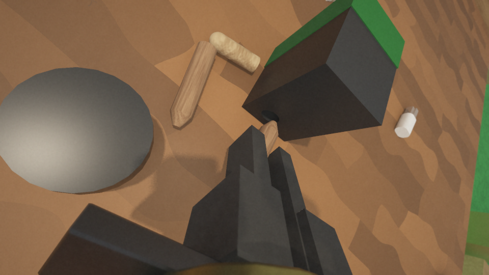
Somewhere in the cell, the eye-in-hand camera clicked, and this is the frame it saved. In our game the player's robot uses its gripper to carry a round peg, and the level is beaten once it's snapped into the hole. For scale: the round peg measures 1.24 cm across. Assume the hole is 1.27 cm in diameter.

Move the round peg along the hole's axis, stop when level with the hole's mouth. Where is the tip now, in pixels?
(275, 119)

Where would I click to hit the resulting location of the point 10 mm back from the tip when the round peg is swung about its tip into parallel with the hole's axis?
(267, 134)

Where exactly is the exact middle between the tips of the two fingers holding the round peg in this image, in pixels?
(259, 150)

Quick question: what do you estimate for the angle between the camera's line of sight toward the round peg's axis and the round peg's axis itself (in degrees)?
61 degrees

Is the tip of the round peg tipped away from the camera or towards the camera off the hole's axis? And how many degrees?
0 degrees

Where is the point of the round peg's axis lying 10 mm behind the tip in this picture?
(267, 134)

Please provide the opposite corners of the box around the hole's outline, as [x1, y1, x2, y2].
[261, 110, 279, 122]

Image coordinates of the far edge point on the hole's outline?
(268, 120)

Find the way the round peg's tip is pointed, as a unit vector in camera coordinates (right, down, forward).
[0.44, -0.82, 0.37]

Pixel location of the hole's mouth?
(270, 116)

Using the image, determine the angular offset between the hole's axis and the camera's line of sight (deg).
60 degrees

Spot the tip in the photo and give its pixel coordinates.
(273, 122)

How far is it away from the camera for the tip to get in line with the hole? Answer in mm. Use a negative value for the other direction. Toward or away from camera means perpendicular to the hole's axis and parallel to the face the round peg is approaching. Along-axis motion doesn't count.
-1

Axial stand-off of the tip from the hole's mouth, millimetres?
2 mm

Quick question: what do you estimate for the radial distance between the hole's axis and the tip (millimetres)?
4 mm
